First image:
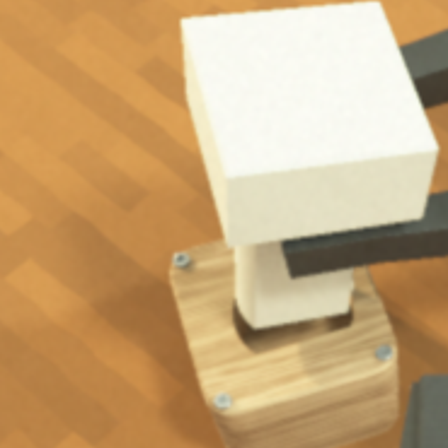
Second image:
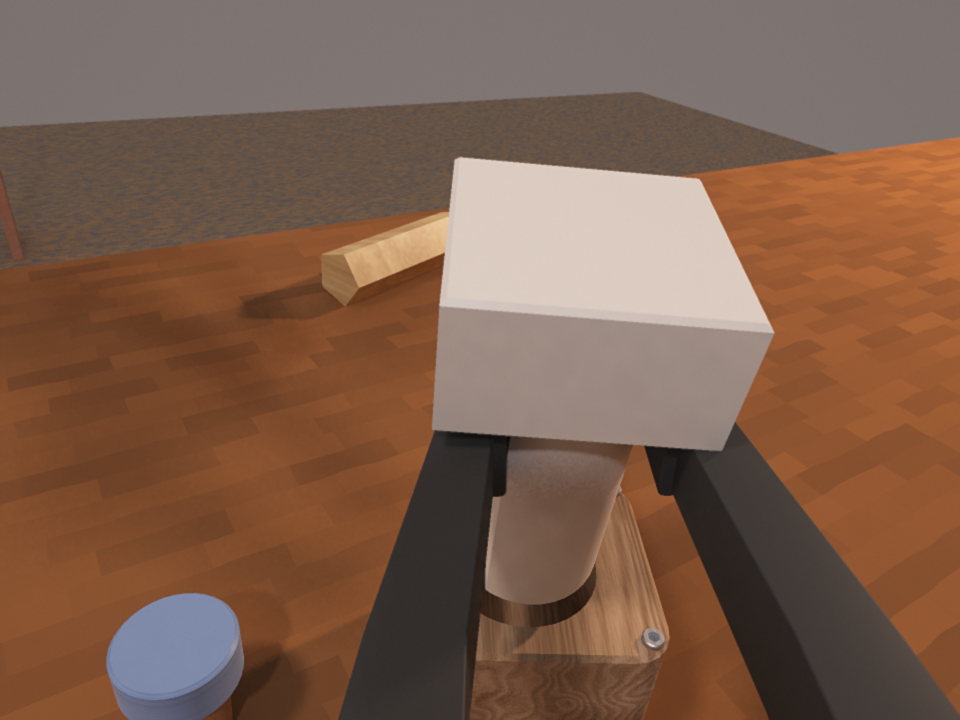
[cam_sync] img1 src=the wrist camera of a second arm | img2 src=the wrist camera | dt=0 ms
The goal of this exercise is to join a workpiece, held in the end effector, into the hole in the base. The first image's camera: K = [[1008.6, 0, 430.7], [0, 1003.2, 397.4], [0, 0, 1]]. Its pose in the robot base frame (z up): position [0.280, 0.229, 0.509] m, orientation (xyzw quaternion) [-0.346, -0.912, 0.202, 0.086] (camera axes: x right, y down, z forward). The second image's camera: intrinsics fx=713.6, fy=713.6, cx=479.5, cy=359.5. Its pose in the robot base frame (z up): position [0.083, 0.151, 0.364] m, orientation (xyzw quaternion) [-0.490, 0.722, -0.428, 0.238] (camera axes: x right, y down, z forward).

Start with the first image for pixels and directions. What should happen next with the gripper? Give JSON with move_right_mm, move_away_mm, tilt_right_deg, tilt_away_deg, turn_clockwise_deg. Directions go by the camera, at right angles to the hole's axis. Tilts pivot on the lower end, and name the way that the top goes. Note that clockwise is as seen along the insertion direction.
{"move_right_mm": -1.2, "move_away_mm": -0.1, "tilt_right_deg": -8, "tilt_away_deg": -1, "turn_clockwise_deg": -2}
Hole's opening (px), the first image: [293, 310]
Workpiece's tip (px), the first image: [293, 293]
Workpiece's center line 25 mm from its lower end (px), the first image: [296, 247]
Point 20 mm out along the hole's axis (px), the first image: [286, 277]
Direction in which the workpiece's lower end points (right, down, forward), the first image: [-0.16, 0.47, 0.87]
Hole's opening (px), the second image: [521, 564]
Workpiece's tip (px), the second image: [525, 541]
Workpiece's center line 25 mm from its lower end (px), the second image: [539, 478]
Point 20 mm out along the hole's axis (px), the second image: [529, 509]
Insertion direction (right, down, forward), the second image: [-0.08, 0.85, 0.52]
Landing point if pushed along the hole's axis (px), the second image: [521, 567]
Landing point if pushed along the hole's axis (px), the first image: [296, 309]
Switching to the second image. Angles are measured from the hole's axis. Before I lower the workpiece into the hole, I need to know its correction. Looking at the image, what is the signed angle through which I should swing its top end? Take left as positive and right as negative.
2°
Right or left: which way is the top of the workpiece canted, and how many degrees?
Right, 2 degrees
